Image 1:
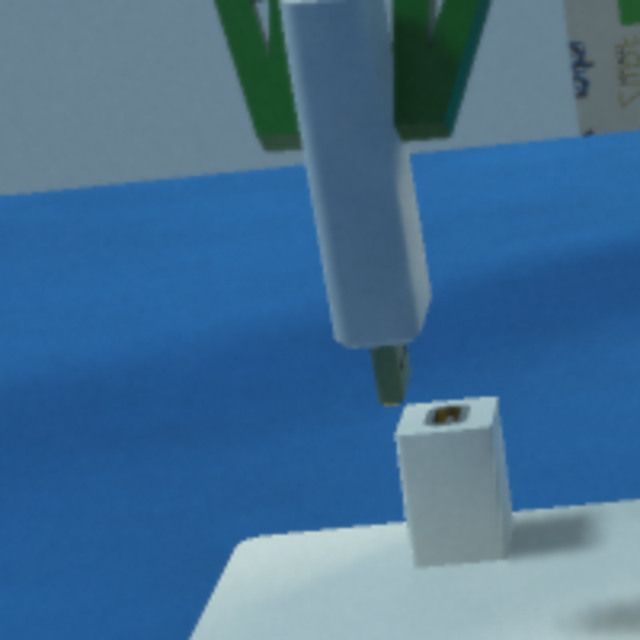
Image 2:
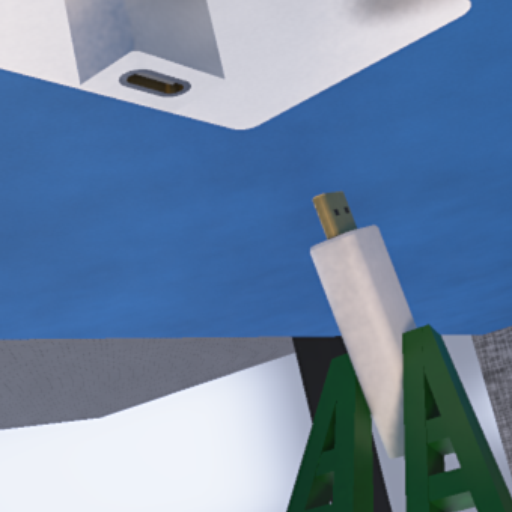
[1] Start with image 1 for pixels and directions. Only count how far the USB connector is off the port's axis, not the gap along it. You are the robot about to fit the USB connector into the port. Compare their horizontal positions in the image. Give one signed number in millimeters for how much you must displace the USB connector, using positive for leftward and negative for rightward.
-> -4.8 mm

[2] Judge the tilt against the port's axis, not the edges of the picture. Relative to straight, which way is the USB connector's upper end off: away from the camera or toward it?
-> Its upper end is off toward the camera.

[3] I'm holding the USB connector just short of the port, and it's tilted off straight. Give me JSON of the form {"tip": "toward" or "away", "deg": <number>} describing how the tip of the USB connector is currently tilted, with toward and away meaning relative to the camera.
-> {"tip": "away", "deg": 13}

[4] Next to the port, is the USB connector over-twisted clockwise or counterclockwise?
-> clockwise

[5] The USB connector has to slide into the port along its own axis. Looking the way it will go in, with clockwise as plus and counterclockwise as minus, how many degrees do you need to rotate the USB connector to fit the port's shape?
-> -5°

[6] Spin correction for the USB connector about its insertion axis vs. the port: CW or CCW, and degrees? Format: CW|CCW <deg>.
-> CCW 5

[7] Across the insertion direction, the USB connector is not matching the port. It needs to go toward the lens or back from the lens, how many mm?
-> Back from the lens, 34.7 mm.

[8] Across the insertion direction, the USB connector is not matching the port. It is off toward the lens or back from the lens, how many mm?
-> Toward the lens, 34.7 mm.

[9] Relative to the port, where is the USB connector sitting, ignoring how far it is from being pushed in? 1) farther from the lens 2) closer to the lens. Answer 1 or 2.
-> 2

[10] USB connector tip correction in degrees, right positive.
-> -2
